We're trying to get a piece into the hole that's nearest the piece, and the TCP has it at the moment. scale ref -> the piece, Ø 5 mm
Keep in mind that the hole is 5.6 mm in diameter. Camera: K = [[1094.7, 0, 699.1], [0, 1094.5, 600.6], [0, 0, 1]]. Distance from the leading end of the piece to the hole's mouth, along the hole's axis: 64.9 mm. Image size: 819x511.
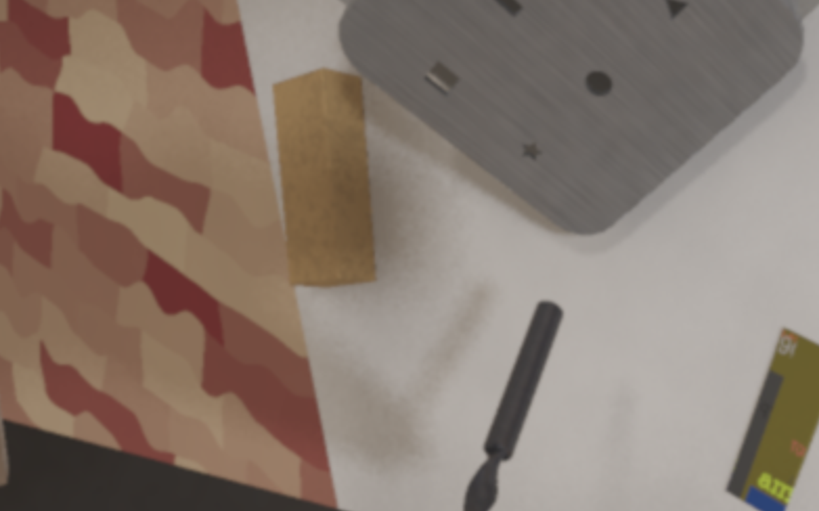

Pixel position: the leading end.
[550, 308]
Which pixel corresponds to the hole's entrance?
[598, 83]
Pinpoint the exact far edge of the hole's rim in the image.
[596, 95]
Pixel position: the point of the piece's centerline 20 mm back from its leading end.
[517, 398]
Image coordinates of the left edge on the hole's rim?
[585, 80]
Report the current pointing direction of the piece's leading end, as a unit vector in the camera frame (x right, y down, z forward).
[0.22, -0.87, 0.45]
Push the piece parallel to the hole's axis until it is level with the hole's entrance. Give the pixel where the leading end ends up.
[591, 90]
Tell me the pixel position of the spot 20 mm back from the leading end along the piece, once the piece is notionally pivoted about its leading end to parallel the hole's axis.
[535, 392]
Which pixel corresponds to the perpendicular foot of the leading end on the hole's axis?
[558, 301]
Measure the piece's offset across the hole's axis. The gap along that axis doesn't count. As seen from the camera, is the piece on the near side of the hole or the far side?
far
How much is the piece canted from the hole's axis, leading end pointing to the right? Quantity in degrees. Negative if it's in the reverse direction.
8
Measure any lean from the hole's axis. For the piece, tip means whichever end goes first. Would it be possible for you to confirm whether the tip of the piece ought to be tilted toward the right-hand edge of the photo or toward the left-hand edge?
It ought to be tilted toward the left-hand edge.
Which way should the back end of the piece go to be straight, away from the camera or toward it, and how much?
Toward the camera, 7 degrees.
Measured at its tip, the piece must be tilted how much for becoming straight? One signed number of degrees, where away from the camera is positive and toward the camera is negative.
+7°
